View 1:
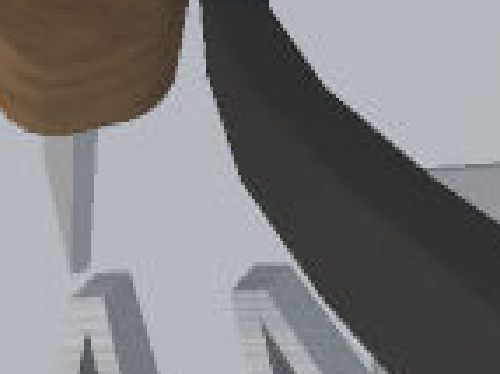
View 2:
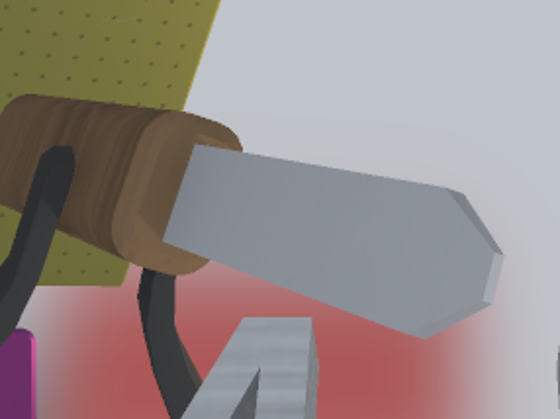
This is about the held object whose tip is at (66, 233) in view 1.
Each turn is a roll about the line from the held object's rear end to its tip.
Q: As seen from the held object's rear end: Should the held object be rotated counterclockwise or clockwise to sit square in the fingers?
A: Clockwise

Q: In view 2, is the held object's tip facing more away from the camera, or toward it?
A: Toward

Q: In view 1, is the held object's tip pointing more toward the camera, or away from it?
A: Away
